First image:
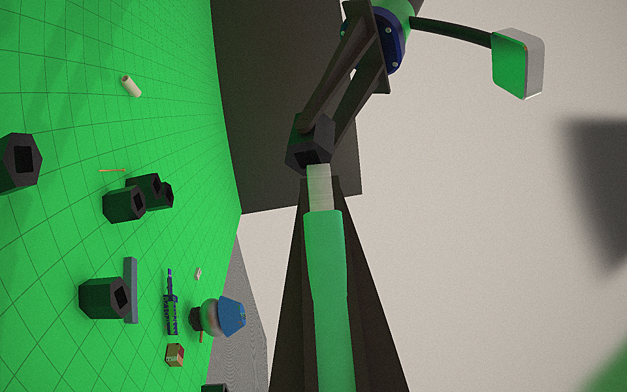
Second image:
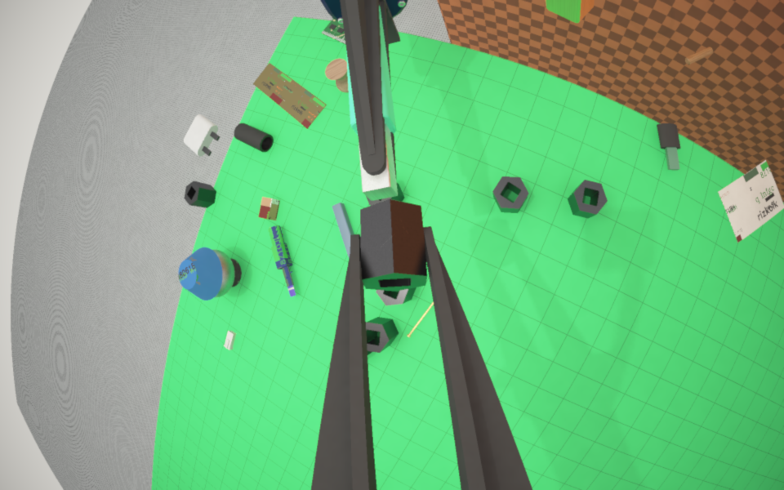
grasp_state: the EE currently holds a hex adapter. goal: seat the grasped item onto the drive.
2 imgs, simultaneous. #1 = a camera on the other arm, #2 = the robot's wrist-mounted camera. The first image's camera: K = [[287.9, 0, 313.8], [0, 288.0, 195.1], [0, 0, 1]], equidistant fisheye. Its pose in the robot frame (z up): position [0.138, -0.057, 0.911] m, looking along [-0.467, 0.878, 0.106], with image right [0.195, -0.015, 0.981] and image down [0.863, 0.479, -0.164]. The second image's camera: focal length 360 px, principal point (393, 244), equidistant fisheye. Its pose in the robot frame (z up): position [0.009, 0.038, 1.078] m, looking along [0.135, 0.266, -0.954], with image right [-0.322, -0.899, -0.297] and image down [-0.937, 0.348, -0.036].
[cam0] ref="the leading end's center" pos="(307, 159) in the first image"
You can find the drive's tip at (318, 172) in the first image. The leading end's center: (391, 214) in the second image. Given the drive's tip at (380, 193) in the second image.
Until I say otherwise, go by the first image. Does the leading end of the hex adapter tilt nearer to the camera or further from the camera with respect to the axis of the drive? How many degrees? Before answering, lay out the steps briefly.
Leading end at (307, 159)
30 mm back along its center line: (313, 128)
If it were straight, that would be at (306, 127)
The difference has a component of 0.4 px further from the camera
At about 1.22 px/mm, that's 0.4 / 1.22 = 0.3 mm
Its back end leans asin(0.3 / 30) = 1° that way, so its leading end points nearer to the camera
Final answer: 1 degree nearer
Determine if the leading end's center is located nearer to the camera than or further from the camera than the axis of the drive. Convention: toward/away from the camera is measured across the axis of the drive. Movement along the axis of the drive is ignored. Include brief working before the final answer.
The first image: leading end at (307, 159), drive at (318, 172)
The second image: leading end at (391, 214), drive at (380, 193)
Let g be the gap along the axis, d the offset away from the first image's camera, and s the offset to the right in the first image
s ≈ -5.5 mm
In the first image it looks 7.8 mm out along the axis: 0.72 g - 0.69 d - 0.02 s = 7.8
In the second image it looks 9.5 mm out along the axis: 0.94 g + 0.1 d - 0.34 s = 9.5
Solving: g = 8.4 mm, d = -2.4 mm
Final answer: nearer
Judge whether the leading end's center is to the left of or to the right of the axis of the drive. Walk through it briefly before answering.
Leading end at (307, 159), drive at (318, 172)
Gap along the axis ≈ 8.4 mm
Pushed straight on, it lands at (308, 170)
Its miss has a component of 10.0 px to the left
Scale that way ≈ 1.81 px/mm
Offset = 10.0 / 1.81 = 5.5 mm
Final answer: left
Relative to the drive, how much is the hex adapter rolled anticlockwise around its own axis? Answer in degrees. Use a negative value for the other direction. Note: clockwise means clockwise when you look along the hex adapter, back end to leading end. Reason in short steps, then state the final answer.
Across its leading end, its midline runs from (285, 163) to (331, 155)
Matched to the drive, that would run from (283, 159) to (332, 159)
So it's rolled about 14° clockwise
Final answer: -14
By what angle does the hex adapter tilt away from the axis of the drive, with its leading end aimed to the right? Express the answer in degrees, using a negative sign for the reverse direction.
-9
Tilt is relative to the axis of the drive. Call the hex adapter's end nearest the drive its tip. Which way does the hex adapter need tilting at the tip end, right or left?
Right
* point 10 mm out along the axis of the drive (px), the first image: (317, 159)
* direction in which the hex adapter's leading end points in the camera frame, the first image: [-0.10, 0.77, -0.63]
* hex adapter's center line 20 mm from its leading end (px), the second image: (393, 257)
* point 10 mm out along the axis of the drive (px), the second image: (382, 215)
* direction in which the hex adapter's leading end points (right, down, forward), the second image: [-0.05, -0.93, 0.35]
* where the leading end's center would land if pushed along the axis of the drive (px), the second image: (389, 196)
